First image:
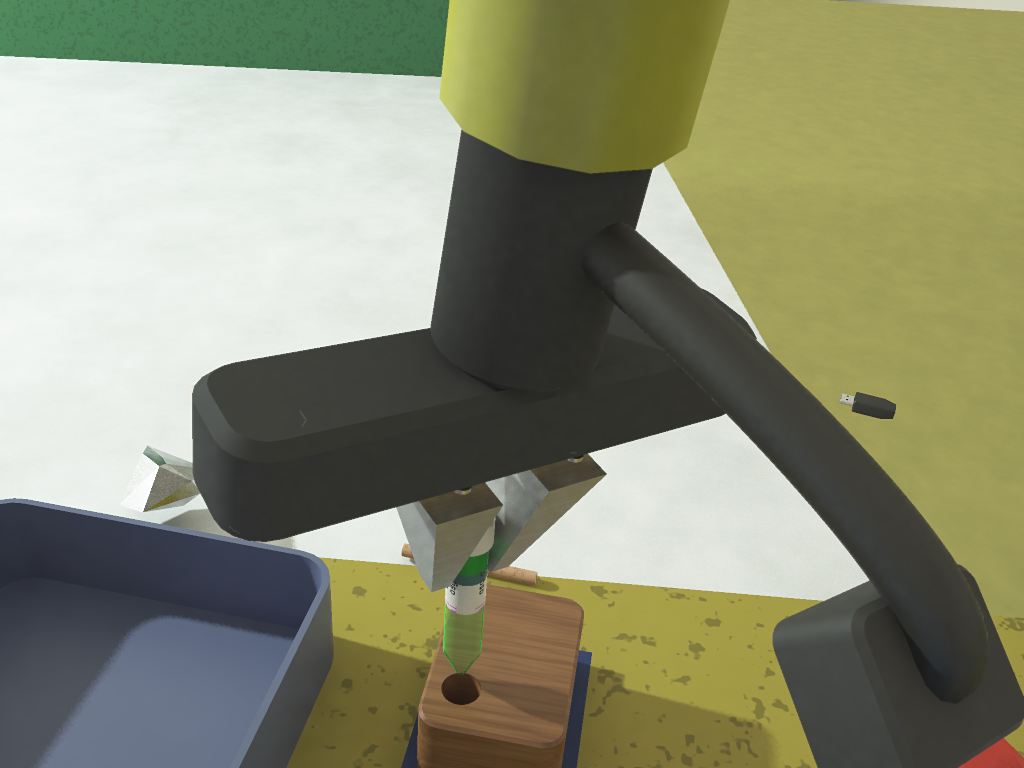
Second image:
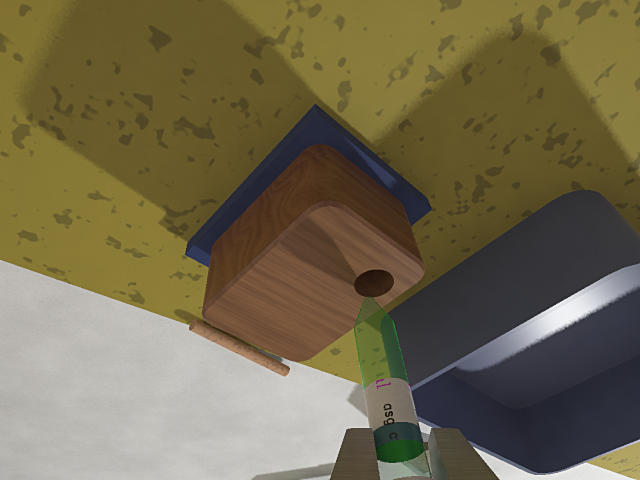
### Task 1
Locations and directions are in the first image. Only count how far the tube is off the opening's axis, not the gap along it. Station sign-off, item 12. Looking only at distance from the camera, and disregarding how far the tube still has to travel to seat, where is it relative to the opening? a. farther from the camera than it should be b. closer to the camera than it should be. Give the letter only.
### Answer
a

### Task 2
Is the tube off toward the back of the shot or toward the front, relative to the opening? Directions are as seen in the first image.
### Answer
Toward the back
